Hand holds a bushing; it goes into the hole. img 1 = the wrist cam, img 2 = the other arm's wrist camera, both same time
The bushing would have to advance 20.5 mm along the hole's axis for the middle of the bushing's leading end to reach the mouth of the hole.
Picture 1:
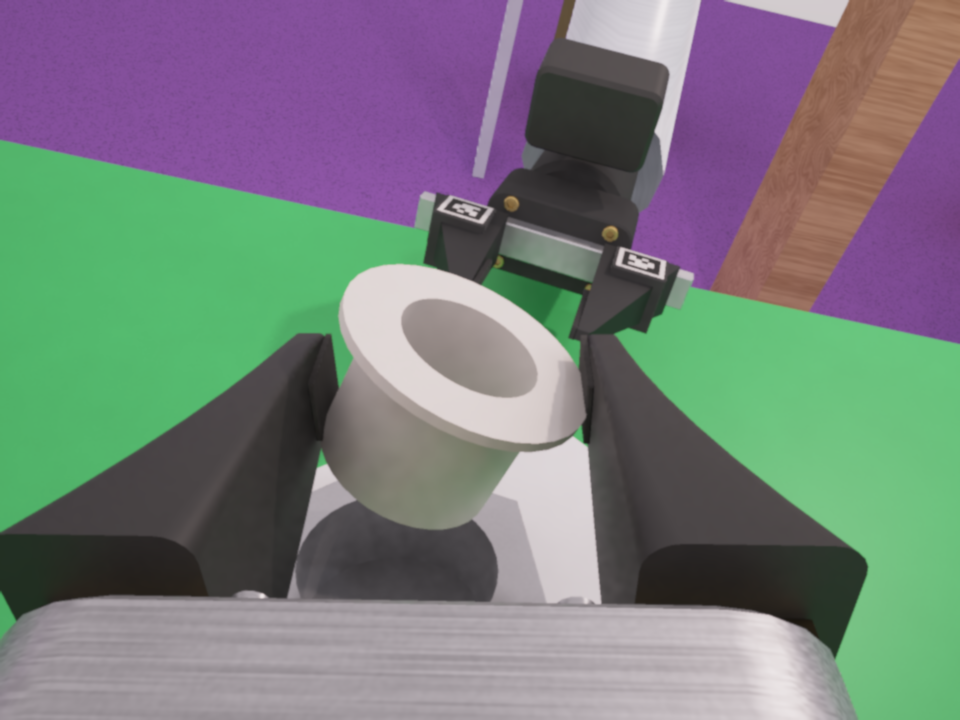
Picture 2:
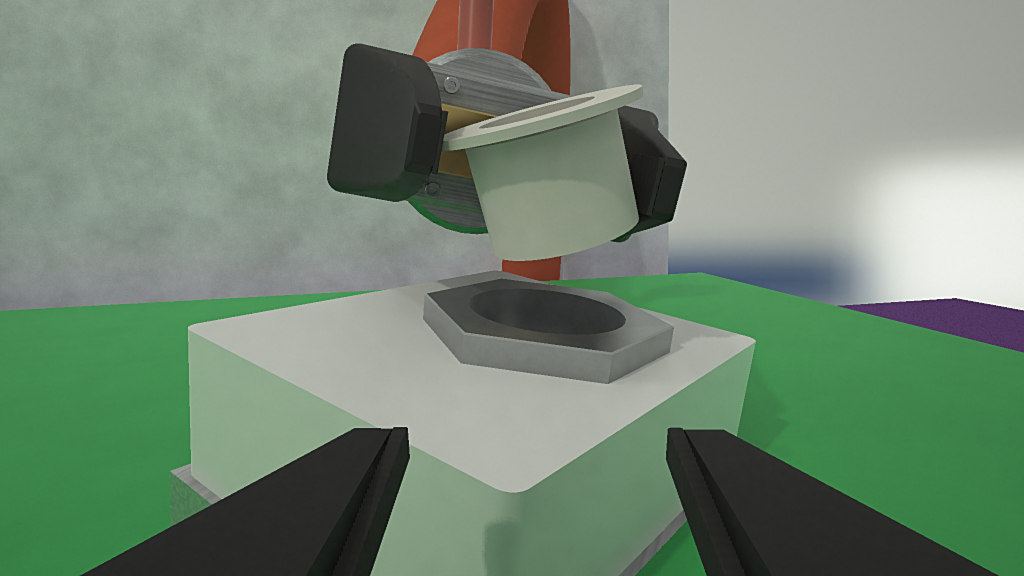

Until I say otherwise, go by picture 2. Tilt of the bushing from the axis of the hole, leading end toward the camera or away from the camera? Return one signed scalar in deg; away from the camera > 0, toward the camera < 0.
7

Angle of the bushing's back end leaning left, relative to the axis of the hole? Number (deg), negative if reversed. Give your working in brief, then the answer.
Leading end at x=565, y=233
20 mm back along its center line: x=544, y=148
If it were straight, that would be at x=575, y=145
The difference has a component of 30.4 px left
At about 4.51 px/mm, that's 30.4 / 4.51 = 6.7 mm
Its back end leans asin(6.7 / 20) = 20° that way, so its leading end points right
Answer: 20

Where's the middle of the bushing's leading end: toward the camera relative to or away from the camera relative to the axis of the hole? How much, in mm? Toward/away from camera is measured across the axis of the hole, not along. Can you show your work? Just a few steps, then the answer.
Picture 2: leading end at x=565, y=233, hole at x=547, y=309
Picture 1: leading end at x=406, y=457, hole at x=398, y=563
Let g be the gap along the axis, d the offset away from picture 2's camera, and s the offset to the right in picture 2
s ≈ 2.2 mm
In picture 2 it looks 17.8 mm out along the axis: 0.96 g + 0.27 d = 17.8
In picture 1 it looks 19.4 mm out along the axis: 0.66 g - 0.7 d + 0.27 s = 19.4
Solving: g = 20.6 mm, d = -7.4 mm
Answer: Toward, 7.4 mm
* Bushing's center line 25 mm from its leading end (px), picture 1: x=463, y=358
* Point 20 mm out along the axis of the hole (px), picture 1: x=402, y=487
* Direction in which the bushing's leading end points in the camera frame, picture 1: [-0.44, 0.75, 0.50]
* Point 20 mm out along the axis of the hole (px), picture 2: x=556, y=230
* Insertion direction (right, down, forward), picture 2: [-0.10, 0.97, 0.24]
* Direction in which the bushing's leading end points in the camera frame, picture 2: [0.25, 0.92, 0.31]
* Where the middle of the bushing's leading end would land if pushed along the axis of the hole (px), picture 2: x=554, y=318
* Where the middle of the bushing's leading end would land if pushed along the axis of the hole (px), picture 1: x=402, y=534

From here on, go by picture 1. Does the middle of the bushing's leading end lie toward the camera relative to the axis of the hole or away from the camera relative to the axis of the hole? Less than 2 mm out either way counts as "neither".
Away

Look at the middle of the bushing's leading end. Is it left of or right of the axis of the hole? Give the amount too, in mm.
Right, 0.6 mm
